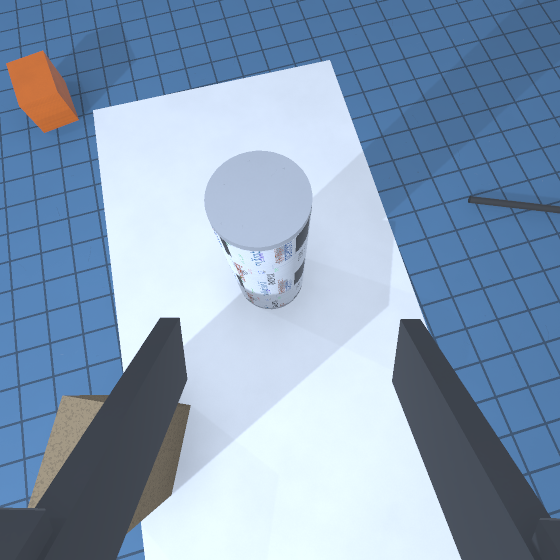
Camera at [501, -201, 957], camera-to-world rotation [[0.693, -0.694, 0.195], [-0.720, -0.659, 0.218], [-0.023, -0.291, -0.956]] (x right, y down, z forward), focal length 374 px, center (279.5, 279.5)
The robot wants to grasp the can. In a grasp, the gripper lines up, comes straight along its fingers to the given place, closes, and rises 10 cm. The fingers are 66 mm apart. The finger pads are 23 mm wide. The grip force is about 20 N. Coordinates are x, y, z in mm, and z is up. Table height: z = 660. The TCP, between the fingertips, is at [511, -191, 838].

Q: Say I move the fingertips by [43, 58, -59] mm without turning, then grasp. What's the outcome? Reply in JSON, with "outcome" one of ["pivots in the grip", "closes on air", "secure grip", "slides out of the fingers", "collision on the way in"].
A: {"outcome": "secure grip"}

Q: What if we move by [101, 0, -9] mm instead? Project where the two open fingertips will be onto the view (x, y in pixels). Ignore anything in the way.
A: [382, 162] and [553, 161]

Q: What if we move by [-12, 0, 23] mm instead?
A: [125, 371] and [388, 373]
